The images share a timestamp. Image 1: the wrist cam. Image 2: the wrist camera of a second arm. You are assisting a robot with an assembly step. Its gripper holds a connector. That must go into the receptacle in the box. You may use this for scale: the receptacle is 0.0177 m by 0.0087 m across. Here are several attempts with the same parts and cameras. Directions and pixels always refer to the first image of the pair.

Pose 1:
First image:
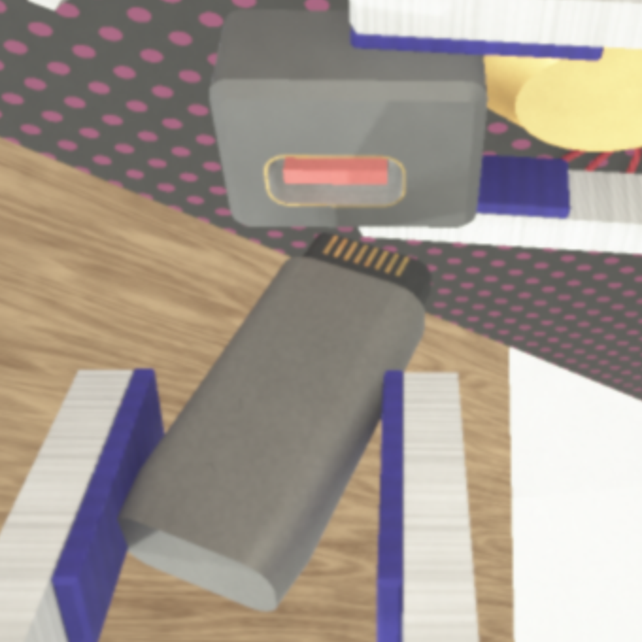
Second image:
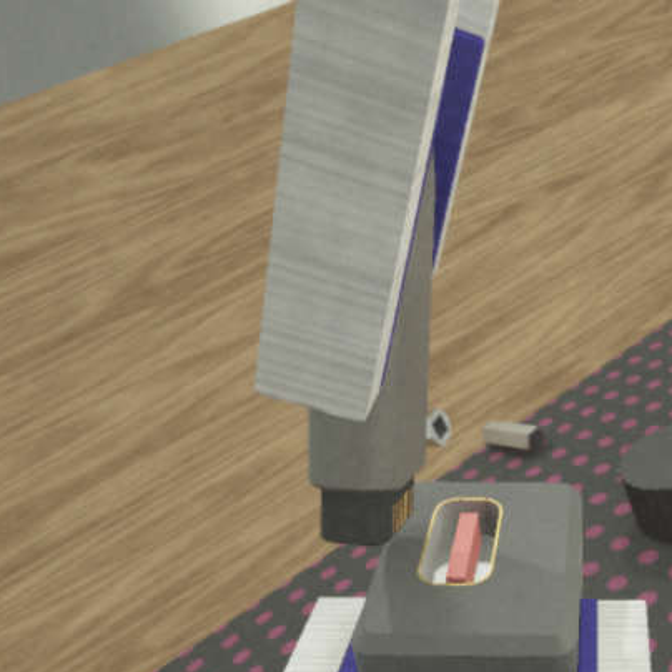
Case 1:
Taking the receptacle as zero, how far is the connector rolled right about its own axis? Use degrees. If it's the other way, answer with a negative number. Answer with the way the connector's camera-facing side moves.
0
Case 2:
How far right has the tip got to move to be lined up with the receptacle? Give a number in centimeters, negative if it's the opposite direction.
-0.6
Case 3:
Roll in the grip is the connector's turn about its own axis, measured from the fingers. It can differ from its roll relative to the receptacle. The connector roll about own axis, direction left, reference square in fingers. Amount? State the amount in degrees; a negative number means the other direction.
-1
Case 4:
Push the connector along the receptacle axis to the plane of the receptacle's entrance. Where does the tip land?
(374,233)
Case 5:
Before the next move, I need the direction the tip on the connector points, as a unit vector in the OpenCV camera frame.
[0.37, -0.65, 0.67]

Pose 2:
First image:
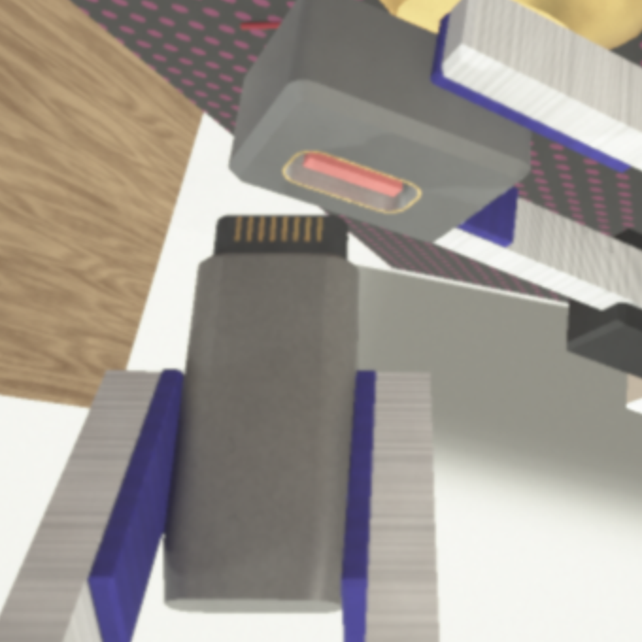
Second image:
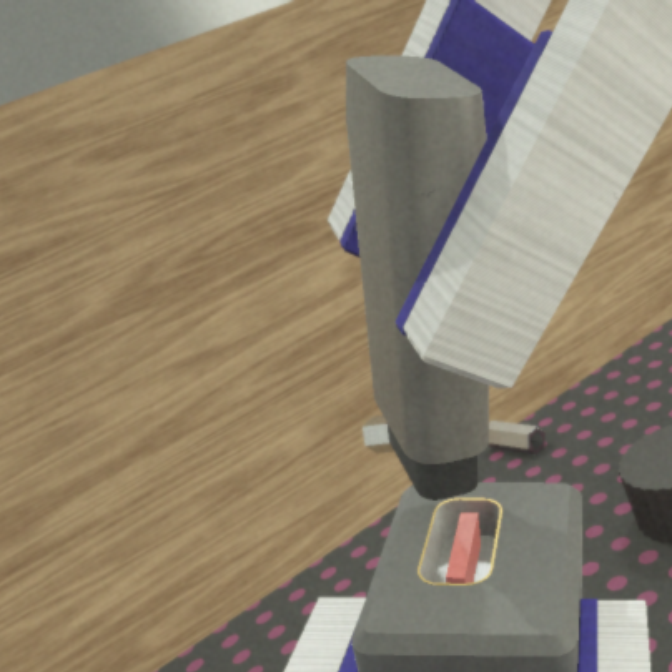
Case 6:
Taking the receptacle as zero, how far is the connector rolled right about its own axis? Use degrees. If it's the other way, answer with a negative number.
-28
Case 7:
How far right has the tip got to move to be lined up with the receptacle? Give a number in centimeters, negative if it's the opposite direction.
0.8
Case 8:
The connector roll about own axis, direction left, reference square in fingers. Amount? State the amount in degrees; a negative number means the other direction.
0
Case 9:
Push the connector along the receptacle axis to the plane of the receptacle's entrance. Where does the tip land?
(291,180)
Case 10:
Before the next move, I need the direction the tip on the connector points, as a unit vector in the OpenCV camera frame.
[0.00, -0.88, 0.48]

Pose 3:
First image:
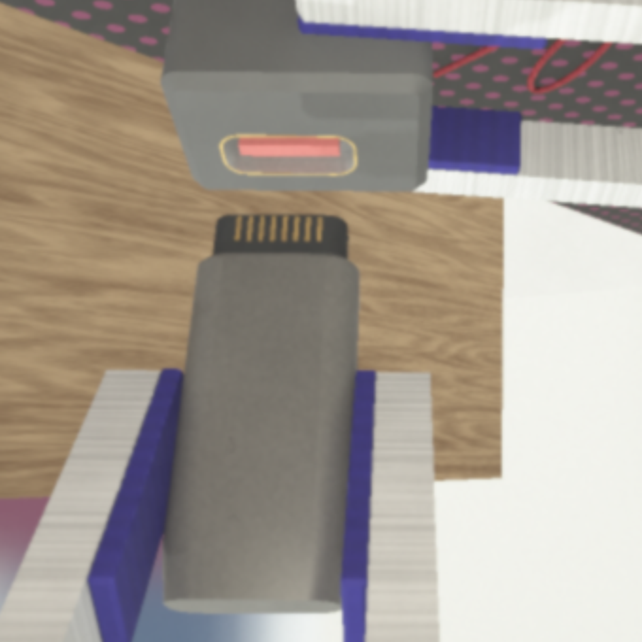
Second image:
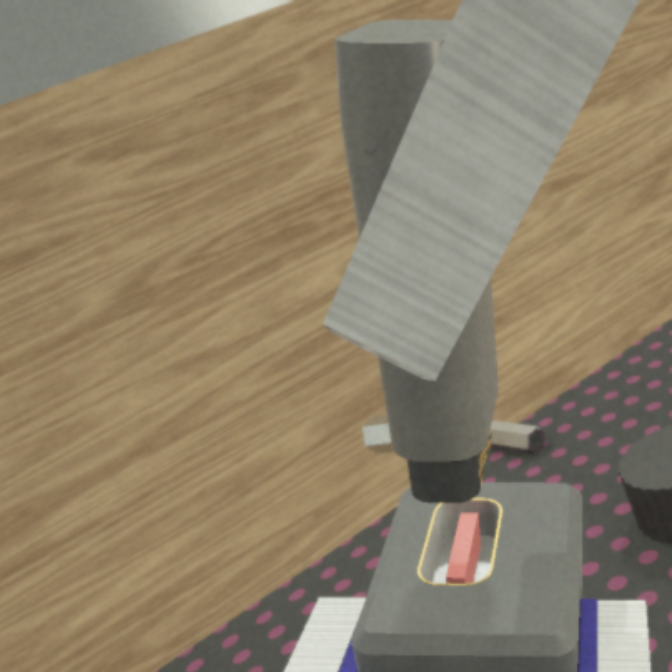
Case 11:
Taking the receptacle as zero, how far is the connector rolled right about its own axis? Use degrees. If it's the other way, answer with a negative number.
0
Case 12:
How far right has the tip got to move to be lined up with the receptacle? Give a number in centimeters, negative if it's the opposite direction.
0.0
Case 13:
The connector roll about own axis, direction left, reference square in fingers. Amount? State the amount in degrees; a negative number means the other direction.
0
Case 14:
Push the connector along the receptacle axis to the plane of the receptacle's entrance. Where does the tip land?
(289,155)
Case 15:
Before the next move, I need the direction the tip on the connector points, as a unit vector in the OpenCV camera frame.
[0.00, -0.88, 0.48]
